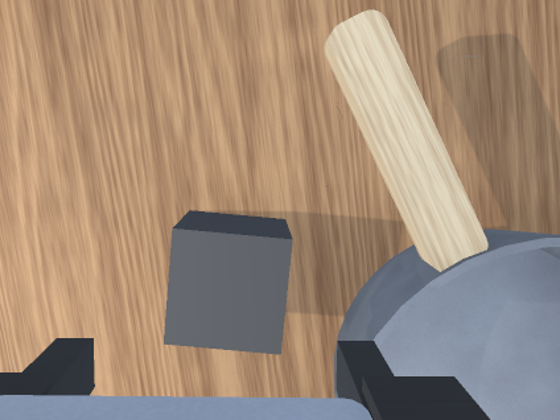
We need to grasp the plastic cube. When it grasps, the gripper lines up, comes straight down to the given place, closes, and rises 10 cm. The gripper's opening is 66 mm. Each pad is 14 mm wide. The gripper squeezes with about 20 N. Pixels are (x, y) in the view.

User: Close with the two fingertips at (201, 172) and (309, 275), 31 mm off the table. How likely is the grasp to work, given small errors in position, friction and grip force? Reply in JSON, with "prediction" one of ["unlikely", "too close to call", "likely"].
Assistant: {"prediction": "unlikely"}
